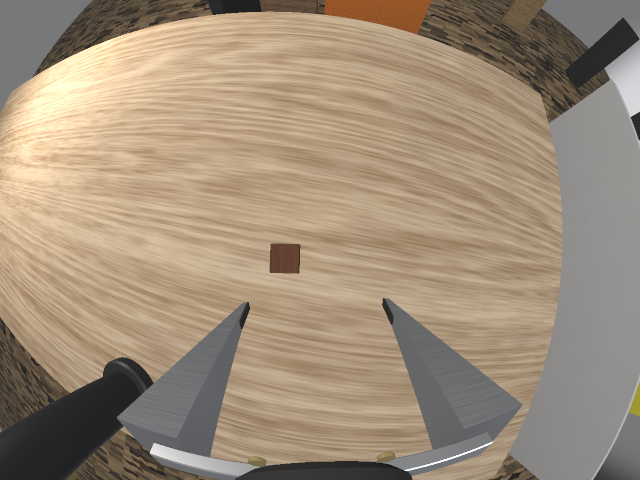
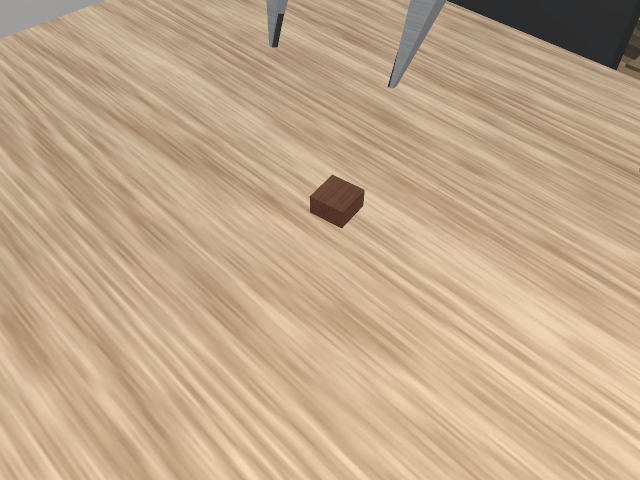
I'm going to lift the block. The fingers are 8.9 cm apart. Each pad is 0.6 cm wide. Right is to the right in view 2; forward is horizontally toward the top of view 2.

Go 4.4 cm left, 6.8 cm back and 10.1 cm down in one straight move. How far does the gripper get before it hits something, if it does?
About 11.4 cm
